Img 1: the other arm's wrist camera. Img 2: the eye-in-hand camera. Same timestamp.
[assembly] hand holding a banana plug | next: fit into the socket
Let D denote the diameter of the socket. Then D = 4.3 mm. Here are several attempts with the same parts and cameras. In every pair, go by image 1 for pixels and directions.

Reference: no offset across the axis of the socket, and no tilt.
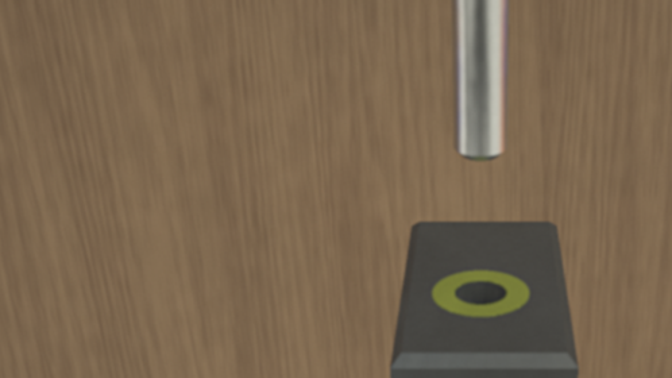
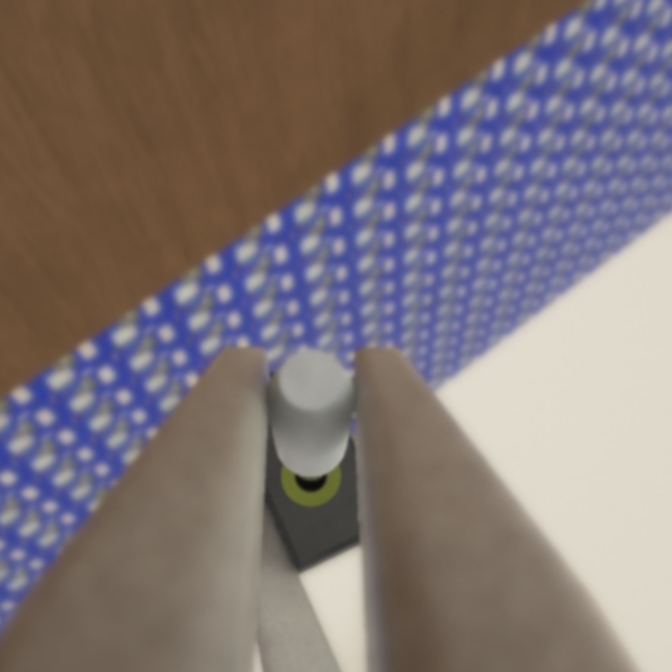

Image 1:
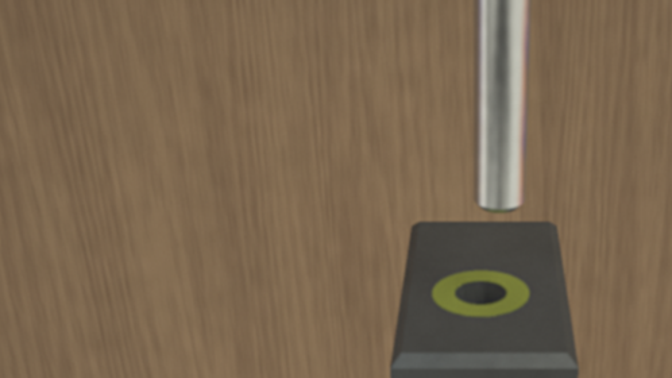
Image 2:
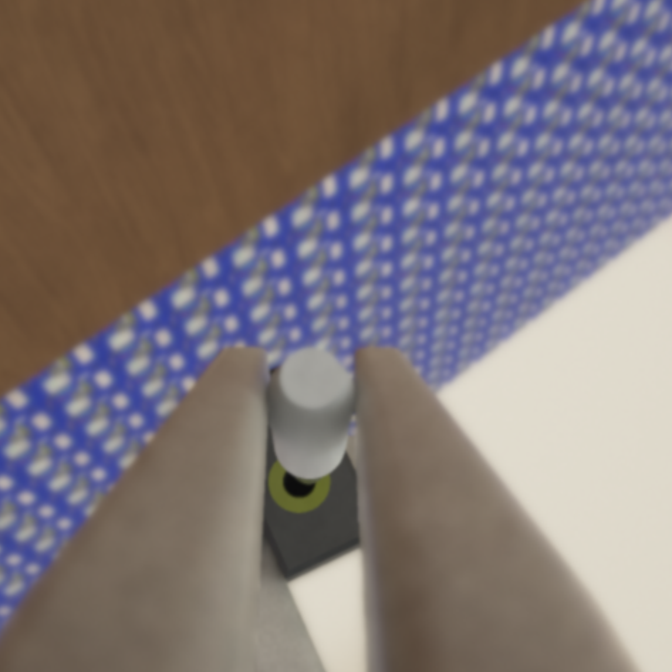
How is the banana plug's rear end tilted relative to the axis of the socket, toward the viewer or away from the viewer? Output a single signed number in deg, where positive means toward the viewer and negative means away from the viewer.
0
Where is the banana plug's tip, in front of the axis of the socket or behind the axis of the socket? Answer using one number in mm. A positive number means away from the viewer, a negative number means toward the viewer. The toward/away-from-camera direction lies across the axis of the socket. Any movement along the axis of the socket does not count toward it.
0
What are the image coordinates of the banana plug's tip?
(499, 206)
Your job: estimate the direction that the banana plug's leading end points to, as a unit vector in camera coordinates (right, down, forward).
[-0.01, 0.84, 0.55]

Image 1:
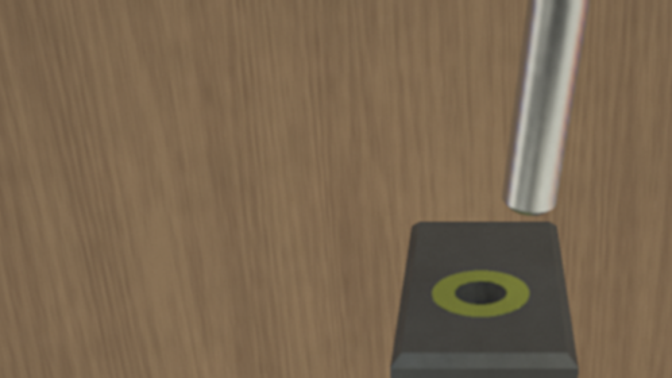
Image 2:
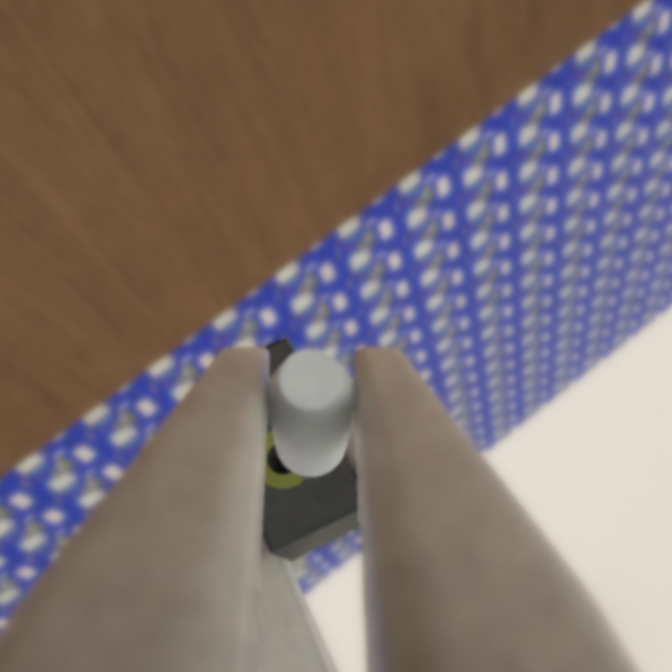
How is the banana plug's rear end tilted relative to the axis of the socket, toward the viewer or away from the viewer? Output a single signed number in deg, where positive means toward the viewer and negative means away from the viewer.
3
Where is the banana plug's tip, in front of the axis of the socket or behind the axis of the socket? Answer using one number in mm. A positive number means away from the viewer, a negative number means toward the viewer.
-4
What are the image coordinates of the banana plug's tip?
(527, 207)
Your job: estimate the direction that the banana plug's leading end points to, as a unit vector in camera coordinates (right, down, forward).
[-0.11, 0.80, 0.60]

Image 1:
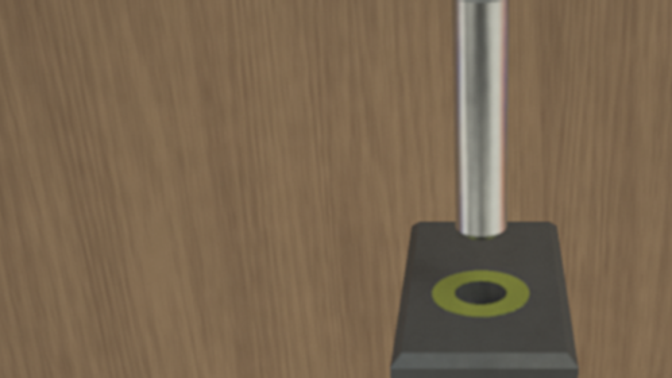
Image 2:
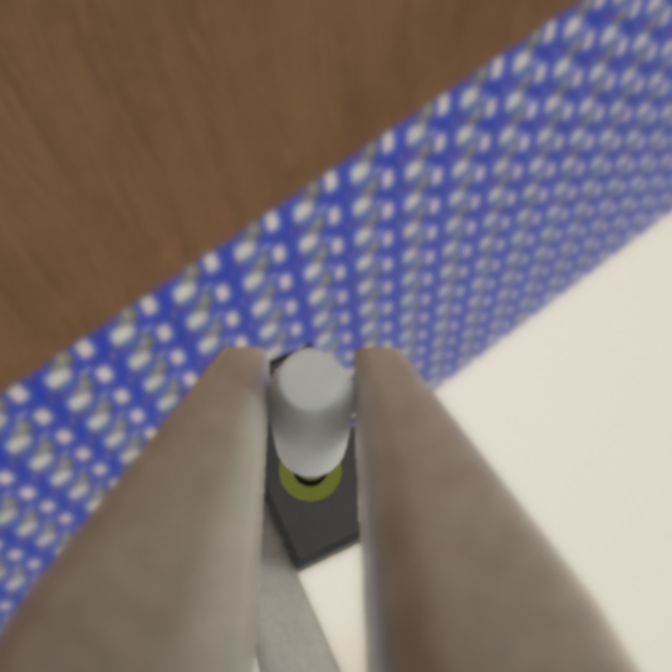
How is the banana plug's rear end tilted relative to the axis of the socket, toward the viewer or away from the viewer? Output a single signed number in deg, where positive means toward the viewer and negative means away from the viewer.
0
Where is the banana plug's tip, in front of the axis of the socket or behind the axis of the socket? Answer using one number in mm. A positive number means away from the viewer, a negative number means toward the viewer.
0
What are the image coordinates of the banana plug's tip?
(481, 232)
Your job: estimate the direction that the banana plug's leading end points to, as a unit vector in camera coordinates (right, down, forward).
[0.00, 0.84, 0.55]

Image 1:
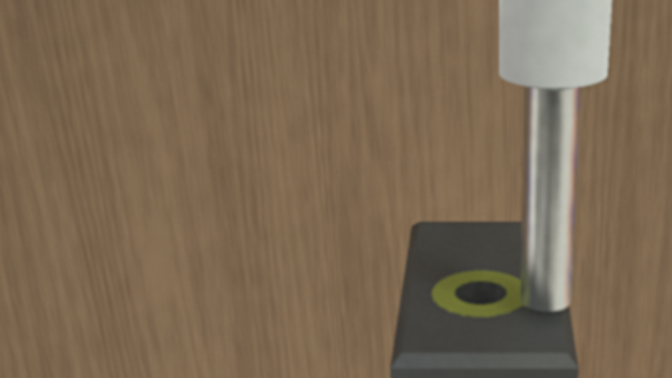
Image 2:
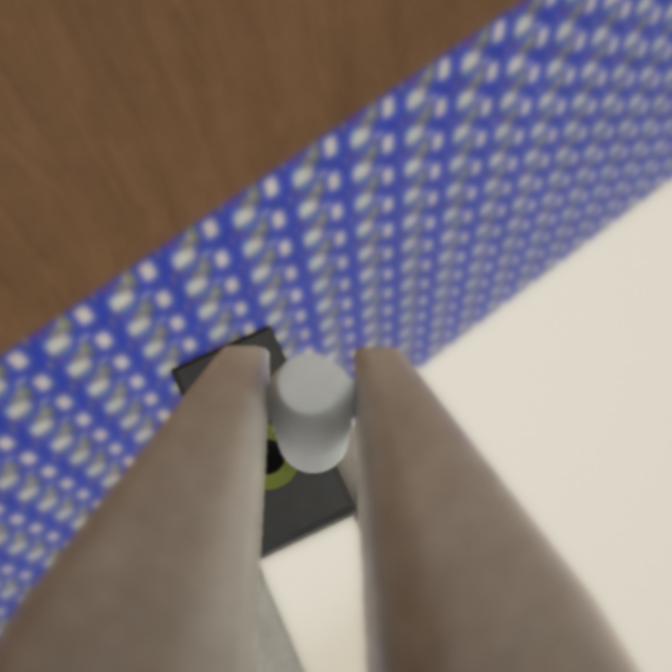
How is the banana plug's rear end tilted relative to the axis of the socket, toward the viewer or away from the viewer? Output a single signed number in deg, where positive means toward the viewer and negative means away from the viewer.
-1
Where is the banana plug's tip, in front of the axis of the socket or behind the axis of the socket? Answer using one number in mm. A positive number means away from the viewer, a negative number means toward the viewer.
-2
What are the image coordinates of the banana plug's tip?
(545, 306)
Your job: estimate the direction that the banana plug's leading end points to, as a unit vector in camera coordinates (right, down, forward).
[0.01, 0.84, 0.54]
